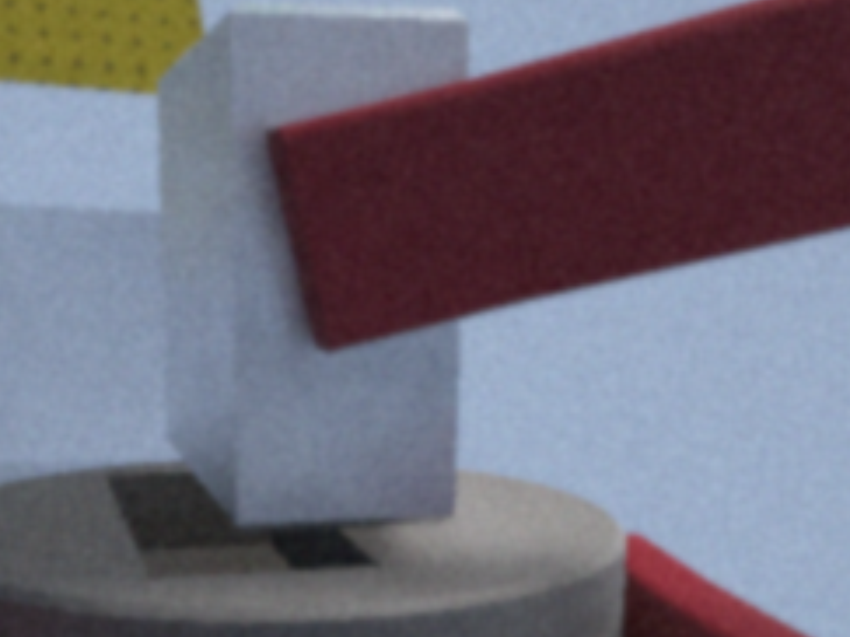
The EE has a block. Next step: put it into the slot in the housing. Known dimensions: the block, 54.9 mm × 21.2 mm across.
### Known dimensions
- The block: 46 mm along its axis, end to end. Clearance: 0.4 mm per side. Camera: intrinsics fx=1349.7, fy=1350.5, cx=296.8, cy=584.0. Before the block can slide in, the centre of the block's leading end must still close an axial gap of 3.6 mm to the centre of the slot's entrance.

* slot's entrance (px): x=221, y=513
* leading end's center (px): x=288, y=479
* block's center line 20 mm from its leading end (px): x=287, y=300
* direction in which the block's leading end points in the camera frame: [0.00, 0.97, 0.25]
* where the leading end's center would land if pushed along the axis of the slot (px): x=288, y=510
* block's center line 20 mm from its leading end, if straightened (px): x=287, y=300

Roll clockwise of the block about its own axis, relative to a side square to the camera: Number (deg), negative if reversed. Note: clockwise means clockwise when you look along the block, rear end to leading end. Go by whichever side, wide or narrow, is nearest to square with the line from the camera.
-12

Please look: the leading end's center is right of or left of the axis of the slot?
right

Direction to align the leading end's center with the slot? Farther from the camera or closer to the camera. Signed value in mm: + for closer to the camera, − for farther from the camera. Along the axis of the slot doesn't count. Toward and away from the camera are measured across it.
1

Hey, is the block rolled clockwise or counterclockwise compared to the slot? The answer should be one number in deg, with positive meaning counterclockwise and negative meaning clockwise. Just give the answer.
0
